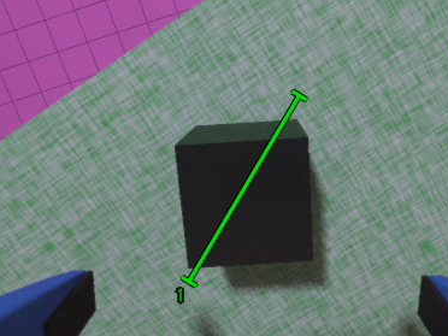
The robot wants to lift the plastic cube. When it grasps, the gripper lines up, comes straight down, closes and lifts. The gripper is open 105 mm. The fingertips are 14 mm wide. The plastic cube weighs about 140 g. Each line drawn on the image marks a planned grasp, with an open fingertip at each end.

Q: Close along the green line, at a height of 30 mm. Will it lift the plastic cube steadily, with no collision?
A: Yes.
